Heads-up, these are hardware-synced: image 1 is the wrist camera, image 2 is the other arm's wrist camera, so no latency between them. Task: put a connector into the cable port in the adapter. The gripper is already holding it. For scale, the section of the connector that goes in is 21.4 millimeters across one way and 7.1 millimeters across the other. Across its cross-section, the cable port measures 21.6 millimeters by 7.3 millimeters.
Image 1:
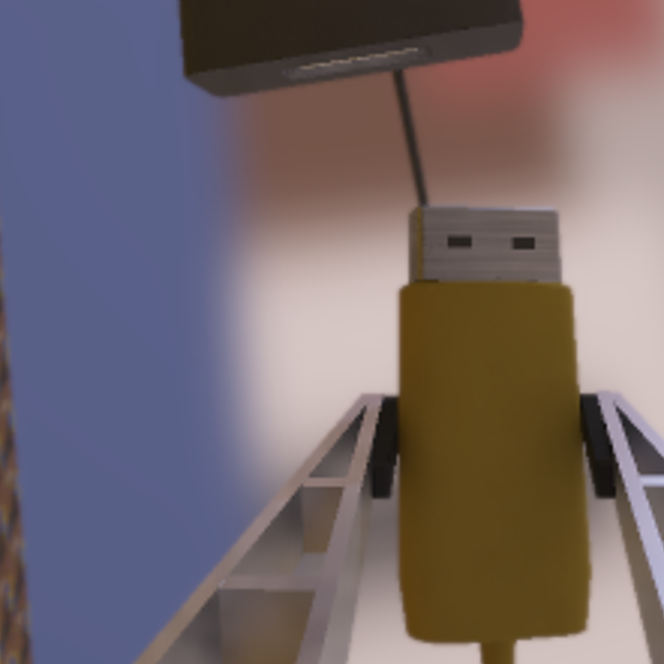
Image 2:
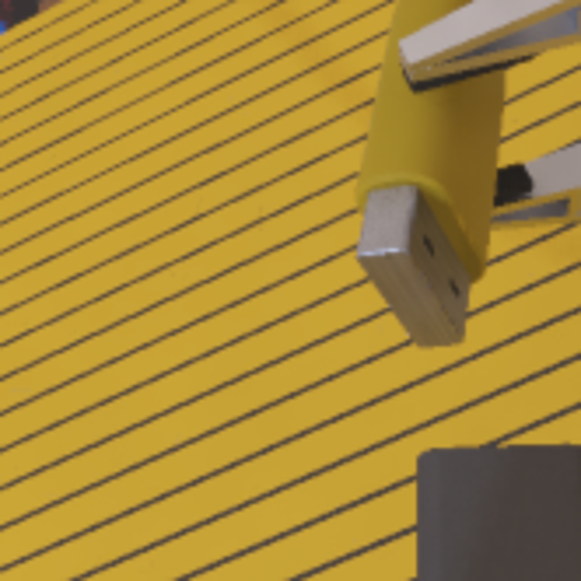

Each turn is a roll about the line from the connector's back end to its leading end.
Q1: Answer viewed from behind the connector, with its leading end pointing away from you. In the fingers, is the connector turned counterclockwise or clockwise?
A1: Clockwise
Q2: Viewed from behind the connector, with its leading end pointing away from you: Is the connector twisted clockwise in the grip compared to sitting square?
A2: Yes
